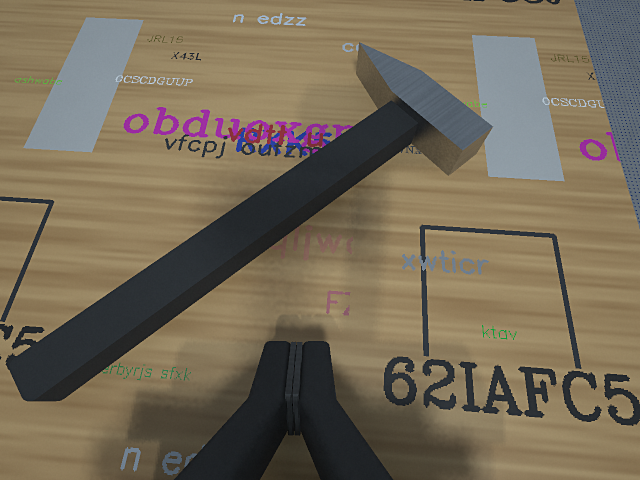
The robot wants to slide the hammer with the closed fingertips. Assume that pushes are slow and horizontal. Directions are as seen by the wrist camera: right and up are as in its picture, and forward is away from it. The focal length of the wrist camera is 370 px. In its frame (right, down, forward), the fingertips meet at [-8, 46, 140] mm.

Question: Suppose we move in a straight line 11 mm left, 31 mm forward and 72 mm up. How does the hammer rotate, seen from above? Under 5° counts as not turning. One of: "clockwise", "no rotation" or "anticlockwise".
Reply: clockwise

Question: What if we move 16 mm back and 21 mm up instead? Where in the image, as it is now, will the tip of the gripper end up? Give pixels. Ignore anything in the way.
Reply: [294, 314]
